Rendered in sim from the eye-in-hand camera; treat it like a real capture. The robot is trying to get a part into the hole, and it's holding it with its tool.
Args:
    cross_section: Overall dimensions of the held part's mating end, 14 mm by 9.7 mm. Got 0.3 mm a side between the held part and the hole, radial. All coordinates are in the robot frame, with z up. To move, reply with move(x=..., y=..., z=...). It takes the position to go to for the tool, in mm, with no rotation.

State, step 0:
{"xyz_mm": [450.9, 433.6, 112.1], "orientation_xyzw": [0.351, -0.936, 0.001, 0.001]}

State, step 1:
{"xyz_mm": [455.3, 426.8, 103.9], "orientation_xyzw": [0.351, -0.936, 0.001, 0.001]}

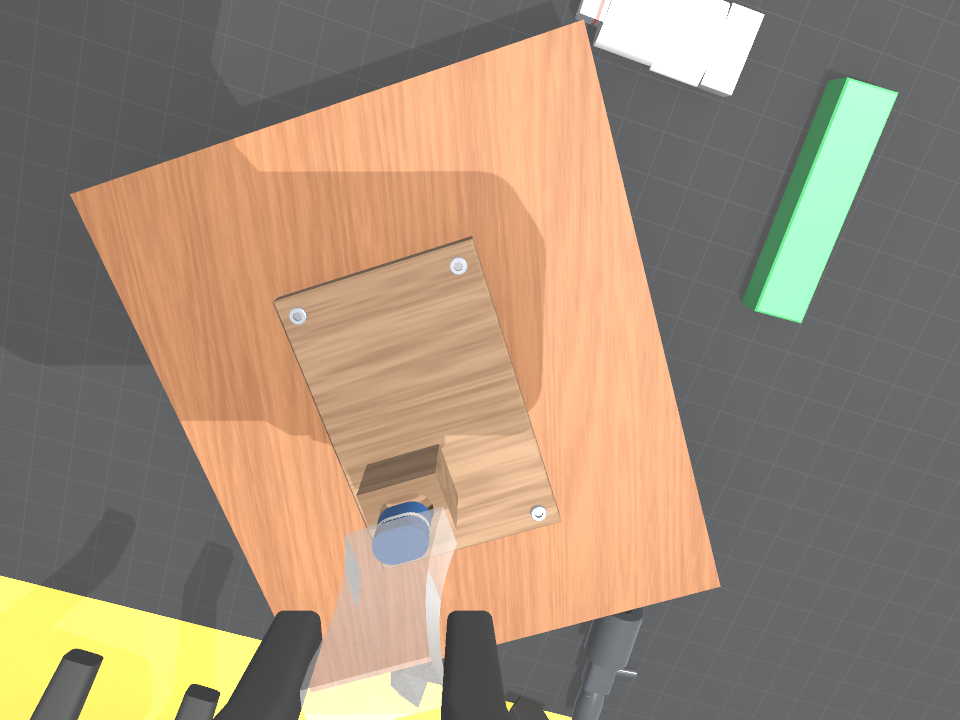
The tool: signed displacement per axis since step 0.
[4.4, -6.8, -8.2]
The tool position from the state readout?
[455.3, 426.8, 103.9]
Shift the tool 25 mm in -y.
move(x=455.3, y=401.8, z=103.9)
